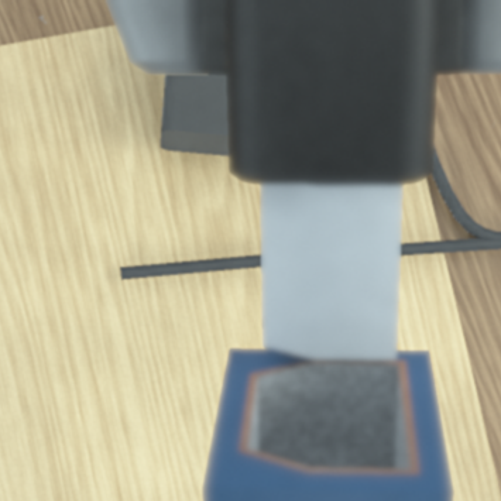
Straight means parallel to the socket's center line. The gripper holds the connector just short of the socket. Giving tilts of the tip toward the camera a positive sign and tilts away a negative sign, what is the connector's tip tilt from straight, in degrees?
+2°
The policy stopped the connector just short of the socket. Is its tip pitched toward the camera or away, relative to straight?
Its tip is pitched toward the camera.
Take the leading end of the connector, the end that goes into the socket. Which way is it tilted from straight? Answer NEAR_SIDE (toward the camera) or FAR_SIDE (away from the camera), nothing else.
NEAR_SIDE
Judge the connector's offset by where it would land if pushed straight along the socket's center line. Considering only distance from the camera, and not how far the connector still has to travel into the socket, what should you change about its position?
Move it closer to the camera
